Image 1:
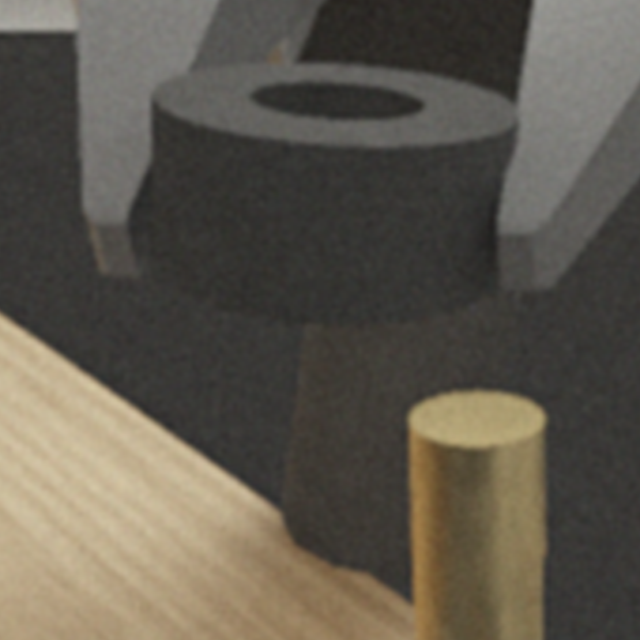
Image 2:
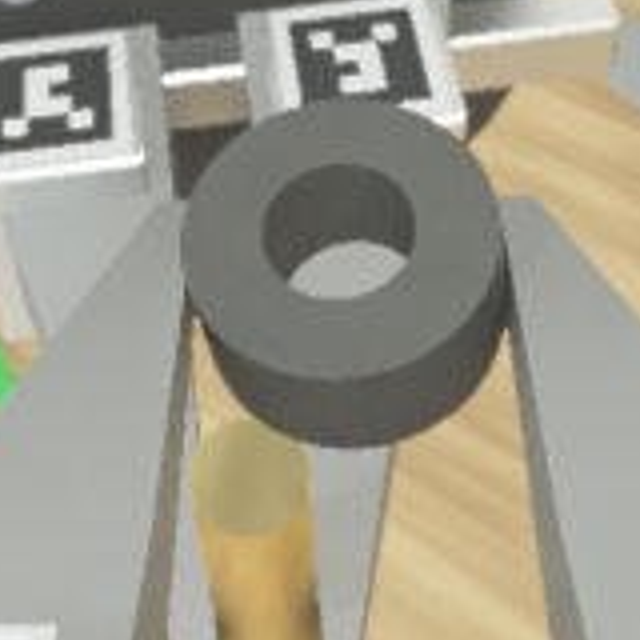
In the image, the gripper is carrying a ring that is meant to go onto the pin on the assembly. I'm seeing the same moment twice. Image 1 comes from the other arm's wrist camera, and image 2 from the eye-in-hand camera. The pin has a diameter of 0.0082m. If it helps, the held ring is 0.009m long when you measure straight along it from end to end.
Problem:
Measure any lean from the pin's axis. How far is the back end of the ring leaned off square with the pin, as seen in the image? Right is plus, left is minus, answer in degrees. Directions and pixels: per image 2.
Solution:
-6°
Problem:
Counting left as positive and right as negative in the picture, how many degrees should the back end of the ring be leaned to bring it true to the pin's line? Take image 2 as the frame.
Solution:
-6°
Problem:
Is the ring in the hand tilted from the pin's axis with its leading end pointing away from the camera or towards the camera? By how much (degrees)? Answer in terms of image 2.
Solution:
0 degrees
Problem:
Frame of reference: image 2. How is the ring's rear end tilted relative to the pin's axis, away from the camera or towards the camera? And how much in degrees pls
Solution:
0 degrees
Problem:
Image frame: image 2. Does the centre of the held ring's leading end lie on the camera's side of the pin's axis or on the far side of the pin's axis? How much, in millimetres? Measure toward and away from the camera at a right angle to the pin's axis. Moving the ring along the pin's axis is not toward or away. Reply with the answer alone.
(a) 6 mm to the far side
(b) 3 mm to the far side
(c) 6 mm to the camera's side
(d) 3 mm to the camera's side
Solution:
a
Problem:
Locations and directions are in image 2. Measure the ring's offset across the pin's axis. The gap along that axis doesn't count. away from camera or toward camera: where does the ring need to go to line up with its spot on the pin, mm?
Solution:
toward camera, 6 mm
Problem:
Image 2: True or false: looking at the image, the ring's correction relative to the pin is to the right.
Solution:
False
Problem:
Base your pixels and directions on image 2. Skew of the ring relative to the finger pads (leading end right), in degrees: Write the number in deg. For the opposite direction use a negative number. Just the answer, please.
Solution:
6
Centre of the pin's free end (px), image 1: (476, 417)
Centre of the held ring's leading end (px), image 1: (328, 264)
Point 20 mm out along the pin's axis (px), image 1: (473, 90)
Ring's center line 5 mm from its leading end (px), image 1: (333, 177)
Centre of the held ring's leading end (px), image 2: (354, 306)
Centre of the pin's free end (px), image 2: (249, 476)
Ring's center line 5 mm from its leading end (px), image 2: (346, 265)
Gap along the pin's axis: 11 mm
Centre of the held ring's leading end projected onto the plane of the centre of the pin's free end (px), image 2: (356, 390)
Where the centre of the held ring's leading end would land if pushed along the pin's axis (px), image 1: (337, 453)
